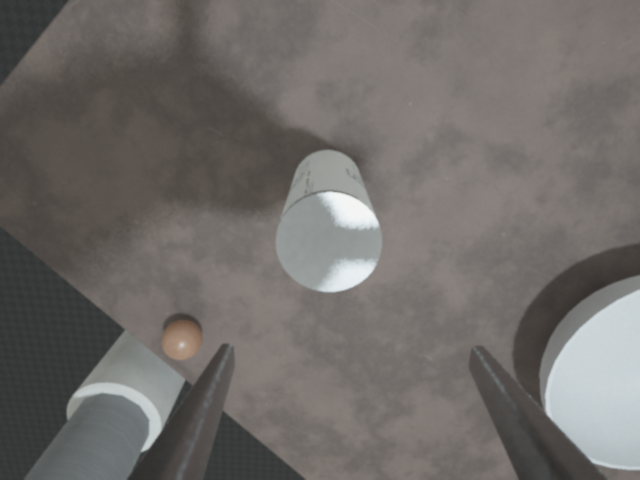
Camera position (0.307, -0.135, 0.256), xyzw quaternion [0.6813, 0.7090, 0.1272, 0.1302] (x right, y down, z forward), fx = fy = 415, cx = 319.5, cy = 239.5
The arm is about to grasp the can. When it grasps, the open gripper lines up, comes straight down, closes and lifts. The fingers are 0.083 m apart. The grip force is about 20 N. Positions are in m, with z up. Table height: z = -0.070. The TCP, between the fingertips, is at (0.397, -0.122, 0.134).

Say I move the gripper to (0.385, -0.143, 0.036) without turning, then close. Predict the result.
It's held firmly, and lifts cleanly.
